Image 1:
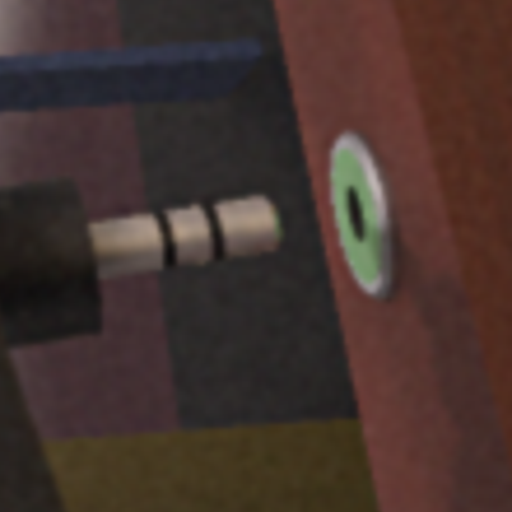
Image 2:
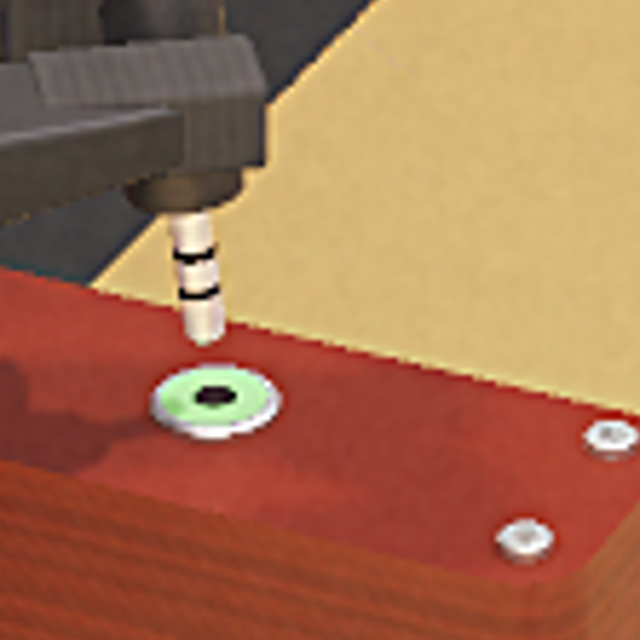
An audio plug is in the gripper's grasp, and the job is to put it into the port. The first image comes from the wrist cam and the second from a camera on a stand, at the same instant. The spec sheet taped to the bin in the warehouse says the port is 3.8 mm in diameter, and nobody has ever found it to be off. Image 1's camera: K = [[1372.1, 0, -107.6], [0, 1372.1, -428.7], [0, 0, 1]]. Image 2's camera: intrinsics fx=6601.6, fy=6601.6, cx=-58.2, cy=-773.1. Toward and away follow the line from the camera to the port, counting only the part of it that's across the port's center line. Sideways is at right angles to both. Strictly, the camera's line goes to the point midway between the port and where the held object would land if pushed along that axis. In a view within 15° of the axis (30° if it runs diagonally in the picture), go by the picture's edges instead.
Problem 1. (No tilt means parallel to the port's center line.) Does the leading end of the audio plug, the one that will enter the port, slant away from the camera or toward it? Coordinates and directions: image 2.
toward

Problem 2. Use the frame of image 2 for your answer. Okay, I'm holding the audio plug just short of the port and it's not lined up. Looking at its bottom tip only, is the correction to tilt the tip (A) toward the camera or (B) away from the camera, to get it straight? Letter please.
B

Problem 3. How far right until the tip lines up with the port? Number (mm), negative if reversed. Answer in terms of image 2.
0.4
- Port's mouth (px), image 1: (356, 214)
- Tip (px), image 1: (274, 222)
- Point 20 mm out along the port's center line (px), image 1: (81, 232)
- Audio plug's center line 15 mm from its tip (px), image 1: (70, 255)
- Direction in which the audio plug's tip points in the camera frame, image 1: [0.99, -0.12, 0.08]
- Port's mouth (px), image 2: (214, 396)
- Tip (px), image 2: (206, 335)
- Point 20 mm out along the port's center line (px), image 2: (203, 187)
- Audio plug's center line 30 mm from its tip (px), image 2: (161, 14)
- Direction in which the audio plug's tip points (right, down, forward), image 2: [0.14, 0.94, 0.32]
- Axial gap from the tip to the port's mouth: 6.1 mm
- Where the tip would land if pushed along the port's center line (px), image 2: (209, 398)
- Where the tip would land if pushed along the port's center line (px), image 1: (358, 216)
